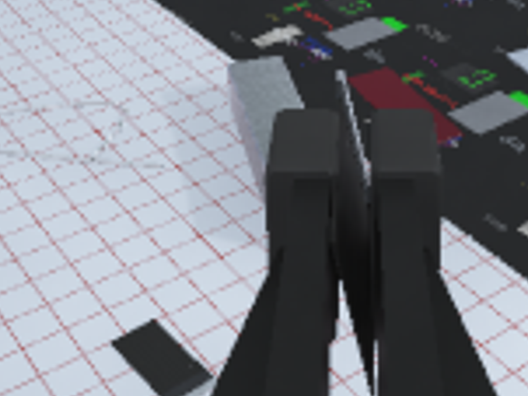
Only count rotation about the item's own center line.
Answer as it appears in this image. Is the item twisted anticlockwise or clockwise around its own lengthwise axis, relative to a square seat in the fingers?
anticlockwise
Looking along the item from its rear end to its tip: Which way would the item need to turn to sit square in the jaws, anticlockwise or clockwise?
clockwise
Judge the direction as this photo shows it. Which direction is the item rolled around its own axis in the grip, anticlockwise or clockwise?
anticlockwise
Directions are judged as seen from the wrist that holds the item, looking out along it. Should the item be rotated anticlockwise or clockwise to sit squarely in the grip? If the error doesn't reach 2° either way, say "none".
clockwise
